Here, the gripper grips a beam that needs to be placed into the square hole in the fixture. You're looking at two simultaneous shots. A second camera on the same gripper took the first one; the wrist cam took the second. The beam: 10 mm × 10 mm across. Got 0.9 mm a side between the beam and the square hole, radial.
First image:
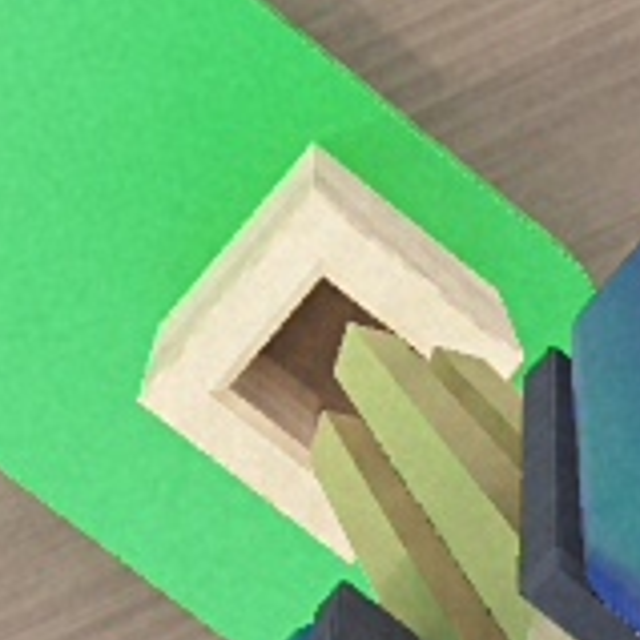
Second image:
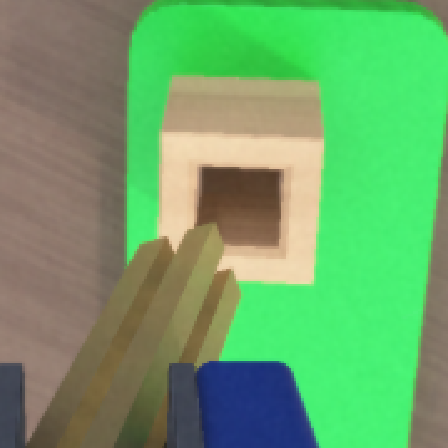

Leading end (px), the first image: [396, 408]
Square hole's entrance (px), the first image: [332, 380]
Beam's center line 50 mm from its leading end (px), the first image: [565, 635]
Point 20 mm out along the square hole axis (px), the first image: [336, 454]
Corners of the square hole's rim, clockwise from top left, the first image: [322, 277], [437, 368], [342, 480], [227, 391]
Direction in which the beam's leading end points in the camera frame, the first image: [-0.23, -0.07, 0.97]
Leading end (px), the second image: [191, 268]
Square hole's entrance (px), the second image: [238, 210]
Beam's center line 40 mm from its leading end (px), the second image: [121, 421]
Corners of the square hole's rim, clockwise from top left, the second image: [196, 168], [284, 172], [278, 251], [193, 247]
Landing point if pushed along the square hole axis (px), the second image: [199, 202]
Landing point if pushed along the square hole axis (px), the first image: [384, 335]

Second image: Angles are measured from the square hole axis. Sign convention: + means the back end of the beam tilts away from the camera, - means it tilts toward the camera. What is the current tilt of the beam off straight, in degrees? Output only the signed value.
-2.7

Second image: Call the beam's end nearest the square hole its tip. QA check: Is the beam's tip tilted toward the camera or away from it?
The tip is tilted 2.7° away from the camera.

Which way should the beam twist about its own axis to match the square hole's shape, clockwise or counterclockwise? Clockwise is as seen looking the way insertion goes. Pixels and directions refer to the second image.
Clockwise

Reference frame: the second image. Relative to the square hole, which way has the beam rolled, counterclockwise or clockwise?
Counterclockwise

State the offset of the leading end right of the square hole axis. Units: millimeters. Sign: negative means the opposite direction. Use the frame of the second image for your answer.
-5.4

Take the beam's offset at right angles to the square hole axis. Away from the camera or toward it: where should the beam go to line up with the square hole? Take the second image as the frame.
Away from it

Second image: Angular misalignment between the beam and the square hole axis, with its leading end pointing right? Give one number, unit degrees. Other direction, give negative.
+7.1

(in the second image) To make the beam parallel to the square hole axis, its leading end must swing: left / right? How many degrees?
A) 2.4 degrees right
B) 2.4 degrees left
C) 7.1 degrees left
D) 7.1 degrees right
C
